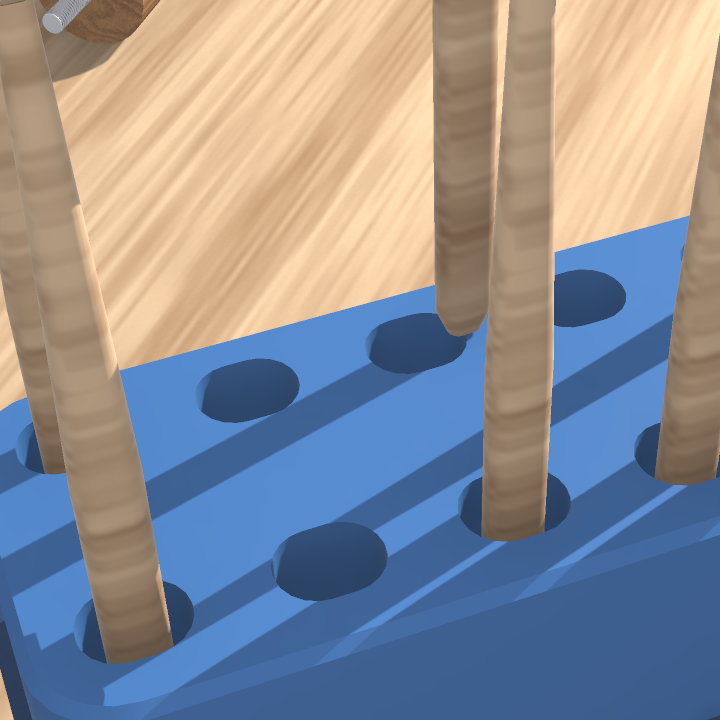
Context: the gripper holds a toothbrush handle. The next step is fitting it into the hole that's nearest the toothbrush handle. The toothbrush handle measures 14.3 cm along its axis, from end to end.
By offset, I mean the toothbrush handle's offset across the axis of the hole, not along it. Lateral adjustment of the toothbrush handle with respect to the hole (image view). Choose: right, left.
Left
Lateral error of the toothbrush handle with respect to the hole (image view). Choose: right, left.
Right
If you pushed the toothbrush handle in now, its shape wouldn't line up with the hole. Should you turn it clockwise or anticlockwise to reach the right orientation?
Turn it clockwise.
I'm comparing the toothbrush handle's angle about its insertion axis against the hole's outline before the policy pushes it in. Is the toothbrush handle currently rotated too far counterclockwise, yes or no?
Yes.
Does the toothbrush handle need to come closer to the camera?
Yes.
